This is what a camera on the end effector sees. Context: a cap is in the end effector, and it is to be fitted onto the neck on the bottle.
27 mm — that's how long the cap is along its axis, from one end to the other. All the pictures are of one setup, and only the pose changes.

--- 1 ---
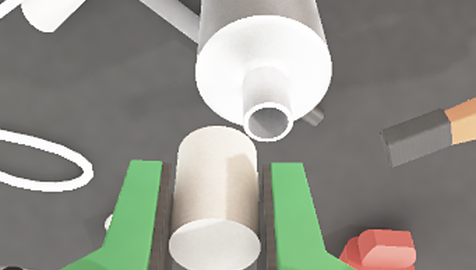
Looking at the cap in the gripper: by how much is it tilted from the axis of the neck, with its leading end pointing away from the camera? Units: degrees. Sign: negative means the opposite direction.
0
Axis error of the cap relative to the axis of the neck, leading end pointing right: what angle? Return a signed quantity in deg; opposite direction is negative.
0
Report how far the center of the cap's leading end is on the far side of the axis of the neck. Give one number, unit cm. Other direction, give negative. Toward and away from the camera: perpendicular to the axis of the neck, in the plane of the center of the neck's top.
-0.16
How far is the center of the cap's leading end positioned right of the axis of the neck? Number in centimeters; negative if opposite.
-1.17
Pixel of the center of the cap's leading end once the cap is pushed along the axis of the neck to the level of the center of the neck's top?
(218, 119)
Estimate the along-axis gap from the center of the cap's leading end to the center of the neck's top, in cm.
1.25

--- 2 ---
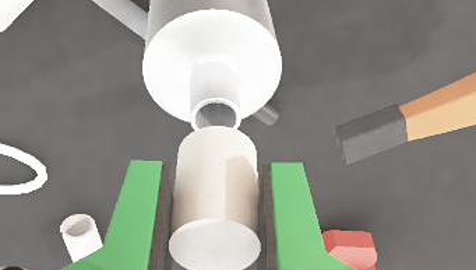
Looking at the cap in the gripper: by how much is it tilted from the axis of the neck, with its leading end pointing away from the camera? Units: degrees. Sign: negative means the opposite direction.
0
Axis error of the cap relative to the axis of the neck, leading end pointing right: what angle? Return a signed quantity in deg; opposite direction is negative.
4
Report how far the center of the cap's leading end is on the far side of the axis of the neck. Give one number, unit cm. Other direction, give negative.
0.18
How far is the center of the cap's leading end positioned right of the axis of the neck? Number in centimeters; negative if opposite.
-0.02
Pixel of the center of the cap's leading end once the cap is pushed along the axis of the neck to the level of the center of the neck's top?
(215, 125)
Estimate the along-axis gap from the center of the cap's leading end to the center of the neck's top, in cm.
1.05

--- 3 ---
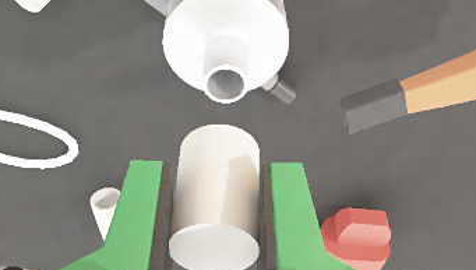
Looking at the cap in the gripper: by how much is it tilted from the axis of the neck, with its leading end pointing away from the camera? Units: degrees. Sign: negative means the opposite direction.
-4
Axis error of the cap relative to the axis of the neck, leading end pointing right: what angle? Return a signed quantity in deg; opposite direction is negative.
2
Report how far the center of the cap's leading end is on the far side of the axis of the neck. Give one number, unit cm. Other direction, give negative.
-0.18
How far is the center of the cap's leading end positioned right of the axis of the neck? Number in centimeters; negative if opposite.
-0.11
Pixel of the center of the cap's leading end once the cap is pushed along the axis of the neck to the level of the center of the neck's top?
(221, 79)
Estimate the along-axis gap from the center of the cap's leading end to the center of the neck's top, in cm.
2.80

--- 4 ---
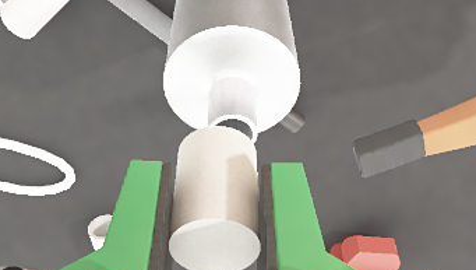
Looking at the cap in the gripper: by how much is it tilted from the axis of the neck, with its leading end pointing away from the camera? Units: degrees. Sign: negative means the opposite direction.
0
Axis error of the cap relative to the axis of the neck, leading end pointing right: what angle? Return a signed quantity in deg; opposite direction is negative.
0
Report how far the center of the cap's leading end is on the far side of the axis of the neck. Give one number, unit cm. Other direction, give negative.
-0.30
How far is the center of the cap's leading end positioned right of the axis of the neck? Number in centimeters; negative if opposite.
-0.33
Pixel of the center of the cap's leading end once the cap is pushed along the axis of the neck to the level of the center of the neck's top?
(218, 124)
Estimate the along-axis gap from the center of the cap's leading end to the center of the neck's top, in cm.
1.06

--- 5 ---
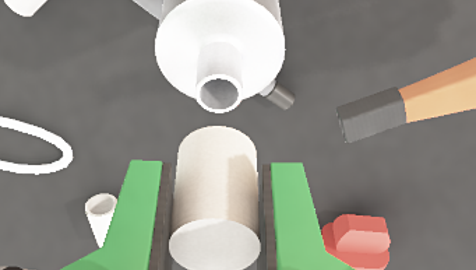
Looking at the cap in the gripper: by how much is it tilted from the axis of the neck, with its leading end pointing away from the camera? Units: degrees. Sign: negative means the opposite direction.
0
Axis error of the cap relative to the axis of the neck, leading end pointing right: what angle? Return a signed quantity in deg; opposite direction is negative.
0
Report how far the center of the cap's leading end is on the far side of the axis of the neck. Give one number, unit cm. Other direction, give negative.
0.00
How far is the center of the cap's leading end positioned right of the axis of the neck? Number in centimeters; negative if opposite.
0.00
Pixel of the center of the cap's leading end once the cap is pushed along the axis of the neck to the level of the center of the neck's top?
(218, 94)
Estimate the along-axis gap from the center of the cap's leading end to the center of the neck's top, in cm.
2.26

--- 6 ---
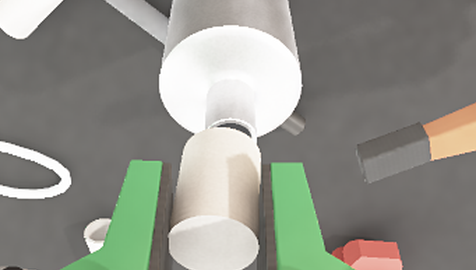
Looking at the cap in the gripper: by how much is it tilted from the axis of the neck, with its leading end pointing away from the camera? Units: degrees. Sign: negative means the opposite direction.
2
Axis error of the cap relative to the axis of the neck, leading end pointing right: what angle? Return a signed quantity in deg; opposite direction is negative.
3
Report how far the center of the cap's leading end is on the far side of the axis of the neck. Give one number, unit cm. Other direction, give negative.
0.08
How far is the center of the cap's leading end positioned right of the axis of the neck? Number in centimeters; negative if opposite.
-0.19
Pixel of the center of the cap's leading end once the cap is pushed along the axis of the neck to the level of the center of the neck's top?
(222, 142)
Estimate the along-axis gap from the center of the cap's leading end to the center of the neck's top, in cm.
0.50

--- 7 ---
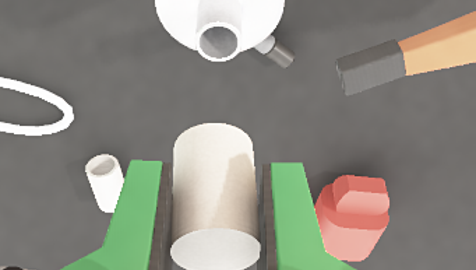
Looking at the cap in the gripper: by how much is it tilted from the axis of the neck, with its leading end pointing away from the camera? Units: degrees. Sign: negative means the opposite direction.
-5
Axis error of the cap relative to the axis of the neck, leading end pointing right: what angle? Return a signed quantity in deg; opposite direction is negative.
-3
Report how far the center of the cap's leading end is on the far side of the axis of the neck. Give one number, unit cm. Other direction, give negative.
0.77
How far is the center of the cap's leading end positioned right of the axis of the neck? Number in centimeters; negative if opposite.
-0.04
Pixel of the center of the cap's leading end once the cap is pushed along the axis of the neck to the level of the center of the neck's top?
(216, 67)
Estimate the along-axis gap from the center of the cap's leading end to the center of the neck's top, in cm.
3.01

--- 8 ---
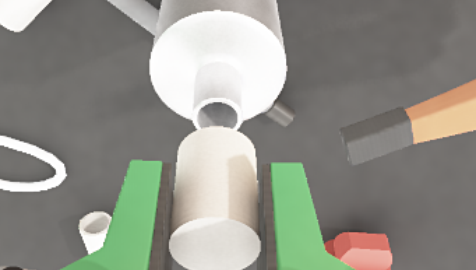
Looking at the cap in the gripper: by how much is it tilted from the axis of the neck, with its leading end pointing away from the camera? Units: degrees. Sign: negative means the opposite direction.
0
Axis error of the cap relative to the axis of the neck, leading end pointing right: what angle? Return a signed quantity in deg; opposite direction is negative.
0
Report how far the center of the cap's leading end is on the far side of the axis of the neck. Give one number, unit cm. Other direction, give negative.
0.07
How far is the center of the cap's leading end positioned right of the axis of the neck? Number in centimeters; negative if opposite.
0.00
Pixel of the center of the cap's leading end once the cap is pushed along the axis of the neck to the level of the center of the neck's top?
(217, 121)
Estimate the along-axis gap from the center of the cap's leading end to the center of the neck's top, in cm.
1.25
